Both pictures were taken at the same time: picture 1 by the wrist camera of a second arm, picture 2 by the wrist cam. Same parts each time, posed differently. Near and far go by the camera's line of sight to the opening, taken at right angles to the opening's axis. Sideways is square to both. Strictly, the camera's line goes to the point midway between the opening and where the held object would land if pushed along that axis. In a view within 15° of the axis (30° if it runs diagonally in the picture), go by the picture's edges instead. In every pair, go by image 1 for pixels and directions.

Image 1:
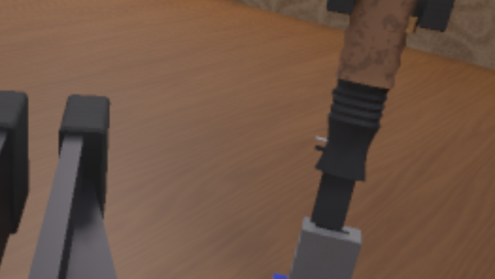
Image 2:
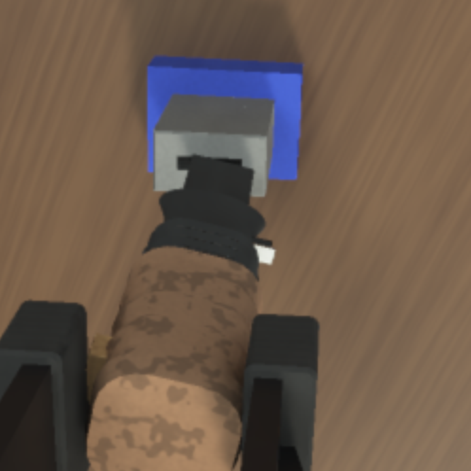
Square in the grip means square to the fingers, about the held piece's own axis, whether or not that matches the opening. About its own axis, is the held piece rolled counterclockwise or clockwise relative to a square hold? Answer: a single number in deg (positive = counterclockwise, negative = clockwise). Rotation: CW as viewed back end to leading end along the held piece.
-12
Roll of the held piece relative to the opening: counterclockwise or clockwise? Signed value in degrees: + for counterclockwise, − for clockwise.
-12
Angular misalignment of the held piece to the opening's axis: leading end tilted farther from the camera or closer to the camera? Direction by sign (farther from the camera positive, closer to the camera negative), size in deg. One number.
-6
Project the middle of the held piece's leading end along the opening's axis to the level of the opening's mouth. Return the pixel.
(325, 227)
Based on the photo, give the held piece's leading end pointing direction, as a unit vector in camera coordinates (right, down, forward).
[-0.16, 0.94, 0.29]

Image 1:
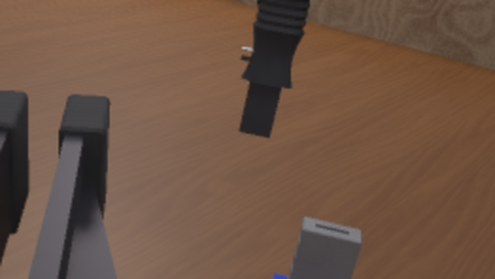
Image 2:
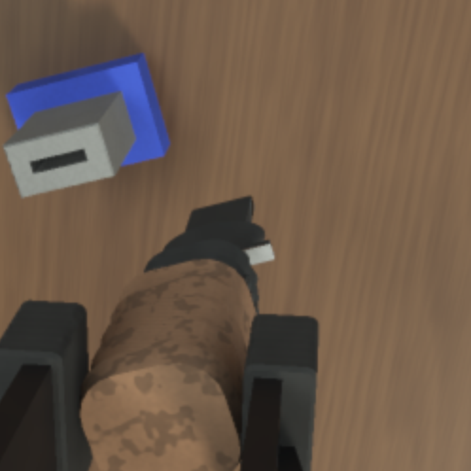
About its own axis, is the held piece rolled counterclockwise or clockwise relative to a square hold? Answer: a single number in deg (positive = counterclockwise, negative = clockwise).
18
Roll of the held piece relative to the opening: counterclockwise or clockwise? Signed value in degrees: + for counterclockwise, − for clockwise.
1
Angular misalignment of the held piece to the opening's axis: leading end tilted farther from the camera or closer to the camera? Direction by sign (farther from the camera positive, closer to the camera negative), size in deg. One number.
0
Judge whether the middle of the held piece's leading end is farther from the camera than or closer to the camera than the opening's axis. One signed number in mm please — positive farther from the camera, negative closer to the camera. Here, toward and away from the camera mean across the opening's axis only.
8.2
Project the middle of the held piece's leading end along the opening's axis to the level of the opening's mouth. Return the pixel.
(240, 196)
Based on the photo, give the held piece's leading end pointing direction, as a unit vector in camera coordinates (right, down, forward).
[-0.14, 0.91, 0.39]

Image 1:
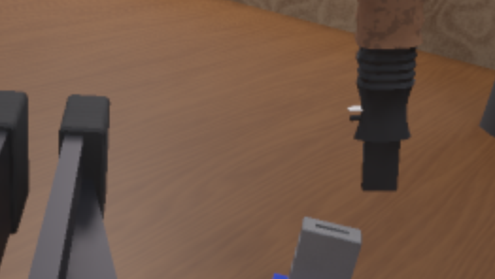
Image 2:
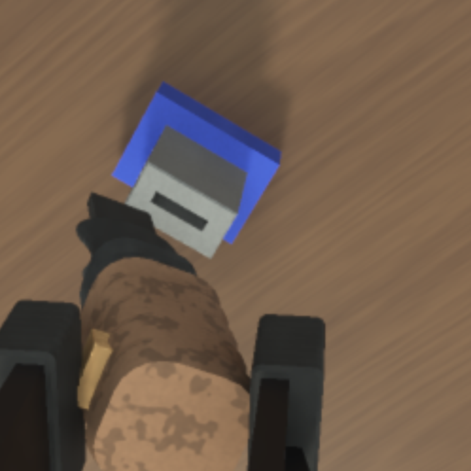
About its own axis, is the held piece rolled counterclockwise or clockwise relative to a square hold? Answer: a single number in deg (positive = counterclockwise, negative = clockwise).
-22
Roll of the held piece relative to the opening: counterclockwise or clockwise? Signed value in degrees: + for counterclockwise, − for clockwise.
6
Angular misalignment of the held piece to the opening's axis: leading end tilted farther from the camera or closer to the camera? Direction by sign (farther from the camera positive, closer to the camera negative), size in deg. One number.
8
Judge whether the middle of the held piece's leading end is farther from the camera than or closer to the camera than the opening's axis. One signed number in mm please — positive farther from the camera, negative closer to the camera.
-0.3
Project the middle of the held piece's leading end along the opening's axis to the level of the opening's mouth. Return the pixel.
(363, 238)
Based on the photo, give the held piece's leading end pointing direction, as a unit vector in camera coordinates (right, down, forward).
[0.10, 0.89, 0.44]

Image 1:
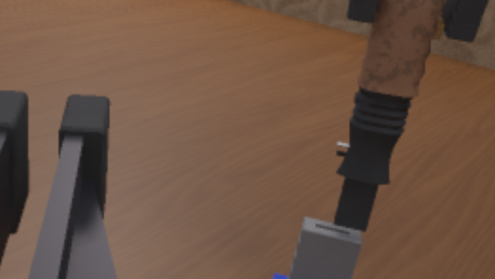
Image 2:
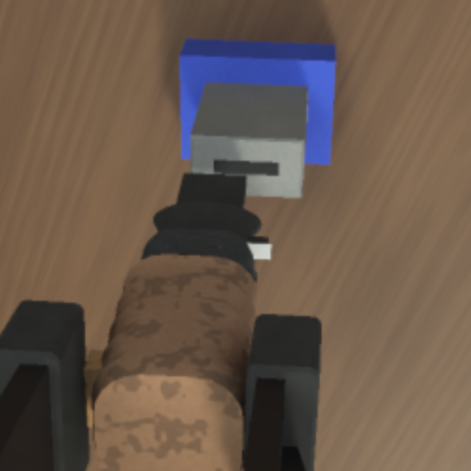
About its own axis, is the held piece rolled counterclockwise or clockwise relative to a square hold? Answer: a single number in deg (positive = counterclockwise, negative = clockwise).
0
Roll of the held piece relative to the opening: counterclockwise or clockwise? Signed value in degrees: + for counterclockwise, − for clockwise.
-1
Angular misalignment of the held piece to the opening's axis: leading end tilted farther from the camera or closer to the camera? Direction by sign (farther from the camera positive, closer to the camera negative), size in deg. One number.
2
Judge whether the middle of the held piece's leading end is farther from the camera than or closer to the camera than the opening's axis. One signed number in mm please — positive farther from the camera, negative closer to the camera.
2.3
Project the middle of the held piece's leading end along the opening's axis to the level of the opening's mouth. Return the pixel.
(348, 230)
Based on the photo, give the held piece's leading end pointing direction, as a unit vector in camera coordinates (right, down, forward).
[-0.10, 0.90, 0.42]

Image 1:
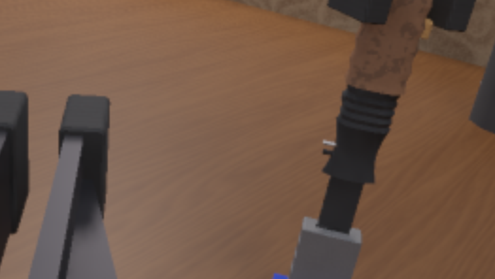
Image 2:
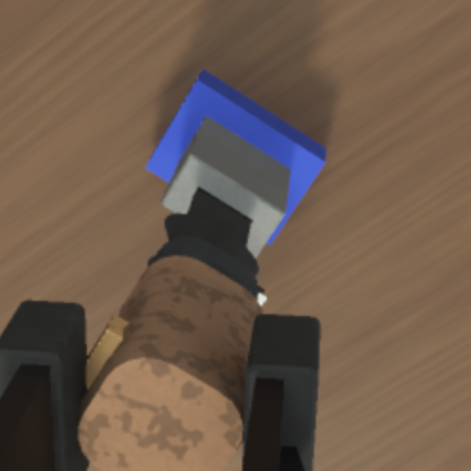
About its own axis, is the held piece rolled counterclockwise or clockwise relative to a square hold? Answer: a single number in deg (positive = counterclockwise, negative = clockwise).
-30
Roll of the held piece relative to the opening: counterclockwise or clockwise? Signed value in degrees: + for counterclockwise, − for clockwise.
0
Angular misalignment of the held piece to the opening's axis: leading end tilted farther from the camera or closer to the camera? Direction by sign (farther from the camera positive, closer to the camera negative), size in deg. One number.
0
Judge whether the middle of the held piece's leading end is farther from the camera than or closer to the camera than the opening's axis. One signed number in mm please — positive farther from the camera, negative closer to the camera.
-0.1
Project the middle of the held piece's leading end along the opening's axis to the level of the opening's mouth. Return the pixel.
(332, 229)
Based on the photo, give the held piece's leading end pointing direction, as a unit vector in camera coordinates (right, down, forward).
[-0.13, 0.91, 0.39]

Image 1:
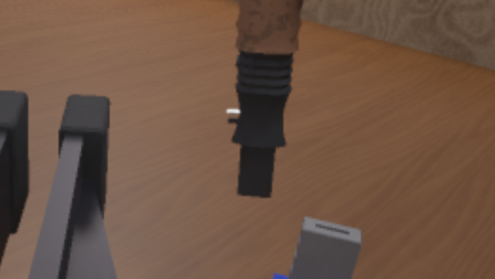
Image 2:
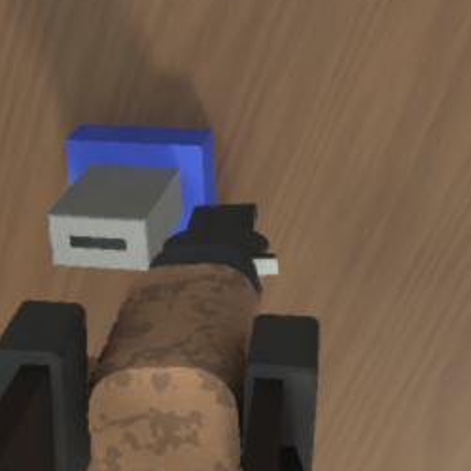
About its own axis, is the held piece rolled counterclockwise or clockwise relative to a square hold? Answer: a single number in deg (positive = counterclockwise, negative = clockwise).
6
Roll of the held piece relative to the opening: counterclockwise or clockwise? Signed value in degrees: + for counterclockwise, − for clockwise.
3
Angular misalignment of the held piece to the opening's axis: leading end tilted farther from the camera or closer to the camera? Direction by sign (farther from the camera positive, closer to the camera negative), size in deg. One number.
5
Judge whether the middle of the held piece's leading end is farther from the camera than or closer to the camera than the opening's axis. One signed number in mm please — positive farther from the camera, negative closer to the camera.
-14.6
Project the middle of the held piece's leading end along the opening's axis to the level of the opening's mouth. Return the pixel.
(247, 225)
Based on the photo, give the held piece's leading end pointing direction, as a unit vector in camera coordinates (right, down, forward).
[0.01, 0.90, 0.44]
